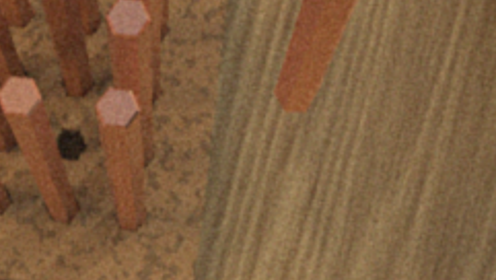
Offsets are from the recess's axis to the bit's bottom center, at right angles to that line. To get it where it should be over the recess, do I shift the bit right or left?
left
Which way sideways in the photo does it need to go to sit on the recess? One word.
left
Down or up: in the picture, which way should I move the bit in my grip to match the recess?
up
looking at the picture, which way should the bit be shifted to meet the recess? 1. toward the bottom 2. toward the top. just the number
2
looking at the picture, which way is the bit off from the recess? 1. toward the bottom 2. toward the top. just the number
1
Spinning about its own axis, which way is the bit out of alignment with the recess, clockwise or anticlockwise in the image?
It's out anticlockwise.
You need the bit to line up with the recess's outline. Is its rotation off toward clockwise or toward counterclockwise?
It's off toward counterclockwise.
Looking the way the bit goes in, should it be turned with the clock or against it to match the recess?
With it
